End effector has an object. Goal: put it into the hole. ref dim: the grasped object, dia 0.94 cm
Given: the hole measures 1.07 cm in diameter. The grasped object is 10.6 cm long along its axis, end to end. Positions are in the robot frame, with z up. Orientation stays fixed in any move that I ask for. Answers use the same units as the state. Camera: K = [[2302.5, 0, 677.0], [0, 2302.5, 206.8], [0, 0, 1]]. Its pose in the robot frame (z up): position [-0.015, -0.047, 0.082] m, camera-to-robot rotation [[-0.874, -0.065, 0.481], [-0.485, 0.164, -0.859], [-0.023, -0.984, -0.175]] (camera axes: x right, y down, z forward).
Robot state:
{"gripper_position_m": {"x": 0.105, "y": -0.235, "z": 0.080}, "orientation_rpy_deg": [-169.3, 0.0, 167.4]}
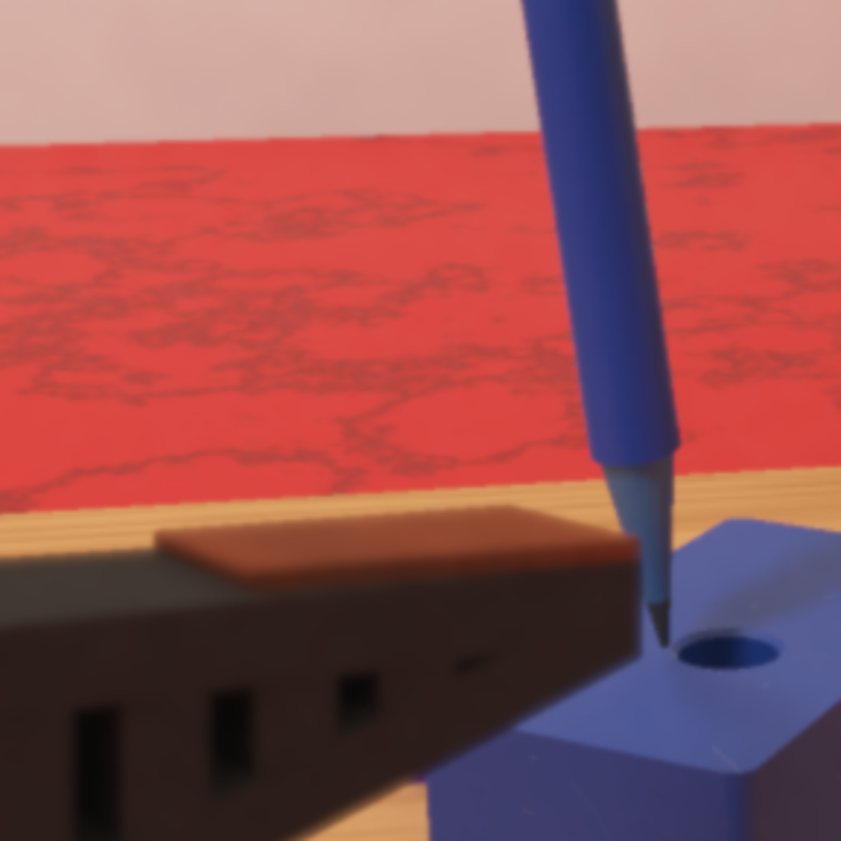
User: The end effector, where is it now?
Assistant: {"x": 0.105, "y": -0.235, "z": 0.080}

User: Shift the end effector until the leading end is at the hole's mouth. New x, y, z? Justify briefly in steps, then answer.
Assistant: Now at {"x": 0.105, "y": -0.235, "z": 0.080}
Move by {"x": -0.005, "y": -0.005, "z": -0.001}
x: 0.105 - 0.005 = 0.100
y: -0.235 - 0.005 = -0.240
z: 0.080 - 0.001 = 0.079
Final answer: {"x": 0.100, "y": -0.240, "z": 0.079}

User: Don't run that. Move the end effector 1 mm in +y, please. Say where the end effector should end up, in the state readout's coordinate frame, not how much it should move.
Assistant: {"x": 0.105, "y": -0.234, "z": 0.080}

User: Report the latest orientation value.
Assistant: [-169.3, 0.0, 167.4]
